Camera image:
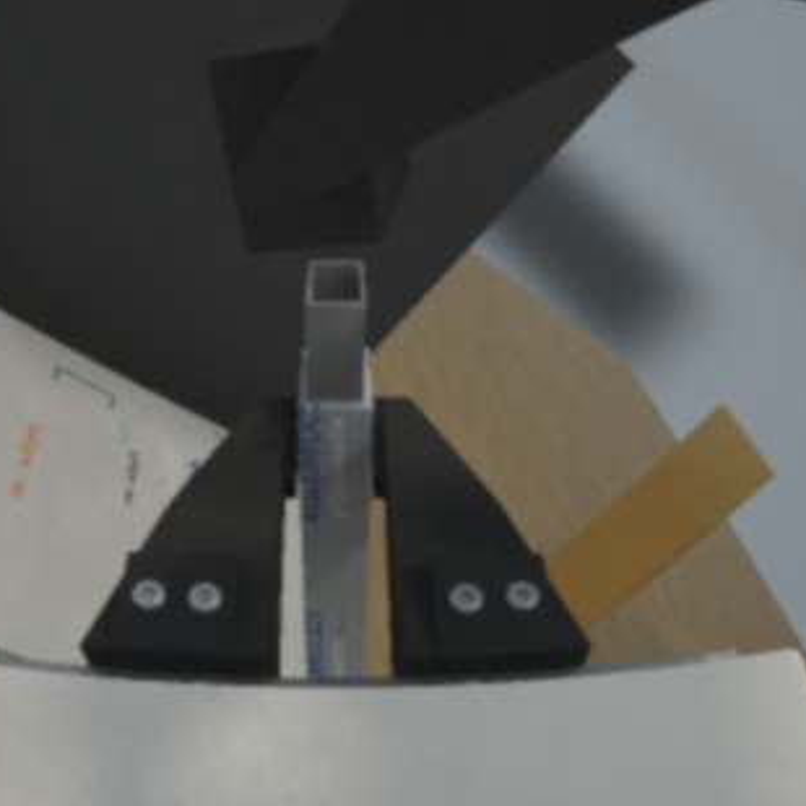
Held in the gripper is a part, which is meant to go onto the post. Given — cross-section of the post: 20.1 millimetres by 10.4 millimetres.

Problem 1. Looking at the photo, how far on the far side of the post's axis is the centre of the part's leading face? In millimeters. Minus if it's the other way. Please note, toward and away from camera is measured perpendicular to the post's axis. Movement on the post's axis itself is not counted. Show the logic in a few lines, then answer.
Leading end at (336, 211), post at (336, 281)
Gap along the axis ≈ 28.2 mm
Pushed straight on, it lands at (335, 411)
Its miss has a component of 126.8 px to the near side
Scale that way ≈ 2.85 px/mm
Offset = 126.8 / 2.85 = 44.5 mm
Answer: -44.5

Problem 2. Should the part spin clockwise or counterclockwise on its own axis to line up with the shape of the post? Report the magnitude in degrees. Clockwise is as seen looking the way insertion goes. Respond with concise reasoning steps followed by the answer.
Across its leading end, its midline runs from (278, 216) to (397, 205)
Matched to the post, that would run from (275, 221) to (398, 201)
So it's rolled about 12° clockwise
Answer: counterclockwise, 12 deg
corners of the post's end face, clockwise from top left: (309, 261), (363, 261), (366, 304), (305, 304)
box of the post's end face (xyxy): [305, 261, 366, 304]
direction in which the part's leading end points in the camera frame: [0.15, 0.90, 0.40]
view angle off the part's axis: 72 deg
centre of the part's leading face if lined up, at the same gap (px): (338, 130)
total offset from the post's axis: 44.5 mm
